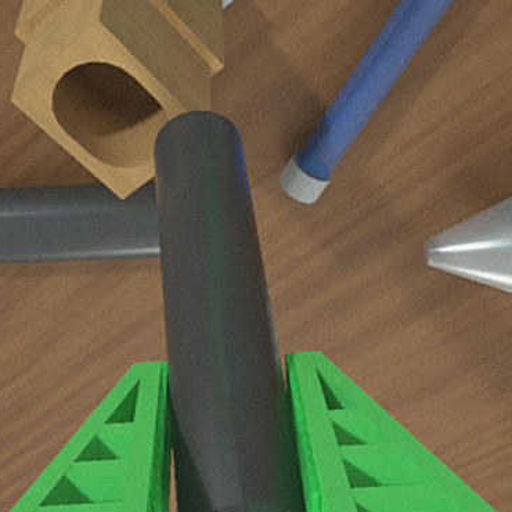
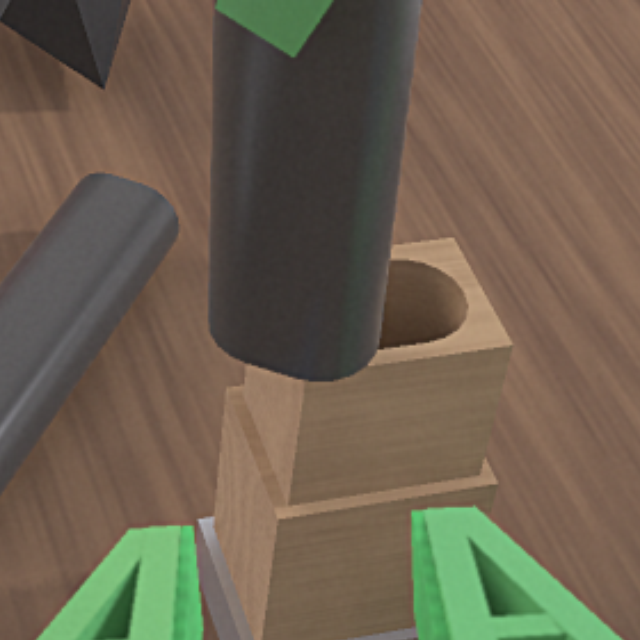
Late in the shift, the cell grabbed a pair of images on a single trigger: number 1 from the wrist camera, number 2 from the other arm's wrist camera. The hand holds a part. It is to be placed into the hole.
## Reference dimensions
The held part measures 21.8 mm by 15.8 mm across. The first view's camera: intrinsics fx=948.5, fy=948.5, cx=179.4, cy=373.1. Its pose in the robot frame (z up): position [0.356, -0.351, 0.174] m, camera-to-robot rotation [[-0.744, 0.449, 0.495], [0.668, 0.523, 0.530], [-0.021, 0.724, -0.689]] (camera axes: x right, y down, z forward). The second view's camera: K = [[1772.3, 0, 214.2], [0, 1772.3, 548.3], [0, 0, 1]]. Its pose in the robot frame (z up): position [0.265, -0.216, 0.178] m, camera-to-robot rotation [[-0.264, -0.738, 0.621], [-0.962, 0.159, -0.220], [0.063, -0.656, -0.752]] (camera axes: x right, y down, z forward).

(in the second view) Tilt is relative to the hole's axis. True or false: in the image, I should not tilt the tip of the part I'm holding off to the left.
False
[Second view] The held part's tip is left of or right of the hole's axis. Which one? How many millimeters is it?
Left, 11 mm
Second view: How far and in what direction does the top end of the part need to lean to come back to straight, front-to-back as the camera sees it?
4° away from the camera
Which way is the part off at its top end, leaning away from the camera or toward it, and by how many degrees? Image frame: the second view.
Toward the camera, 4°
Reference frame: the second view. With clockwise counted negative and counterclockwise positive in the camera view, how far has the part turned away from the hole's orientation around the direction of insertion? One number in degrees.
-37°
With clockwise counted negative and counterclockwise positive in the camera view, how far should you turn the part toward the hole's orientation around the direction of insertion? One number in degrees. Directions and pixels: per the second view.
+37°
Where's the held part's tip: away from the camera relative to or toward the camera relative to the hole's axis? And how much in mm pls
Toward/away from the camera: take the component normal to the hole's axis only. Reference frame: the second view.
Toward, 13 mm
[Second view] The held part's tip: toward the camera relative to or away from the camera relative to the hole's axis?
Toward
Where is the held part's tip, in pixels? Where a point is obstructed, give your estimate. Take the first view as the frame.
[198, 160]
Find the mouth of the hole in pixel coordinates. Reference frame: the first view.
[111, 117]
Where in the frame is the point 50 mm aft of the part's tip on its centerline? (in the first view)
[222, 361]
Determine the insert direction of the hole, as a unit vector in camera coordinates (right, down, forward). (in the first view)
[0.02, -0.72, 0.69]
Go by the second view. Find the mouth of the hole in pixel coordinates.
[383, 303]
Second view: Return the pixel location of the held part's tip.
[293, 334]
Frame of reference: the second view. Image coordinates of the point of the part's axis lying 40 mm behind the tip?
[312, 71]
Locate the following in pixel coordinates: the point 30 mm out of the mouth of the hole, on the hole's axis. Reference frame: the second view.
[417, 111]
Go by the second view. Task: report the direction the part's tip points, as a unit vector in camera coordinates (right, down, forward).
[-0.02, 0.61, 0.79]
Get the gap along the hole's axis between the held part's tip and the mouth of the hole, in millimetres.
4 mm
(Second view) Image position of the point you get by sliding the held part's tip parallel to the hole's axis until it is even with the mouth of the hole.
[290, 357]
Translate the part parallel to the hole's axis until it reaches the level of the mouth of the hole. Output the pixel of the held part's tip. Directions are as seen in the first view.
[198, 148]
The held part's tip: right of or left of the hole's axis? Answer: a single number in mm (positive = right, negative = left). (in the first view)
+16
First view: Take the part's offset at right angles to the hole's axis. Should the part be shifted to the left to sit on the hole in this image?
Yes
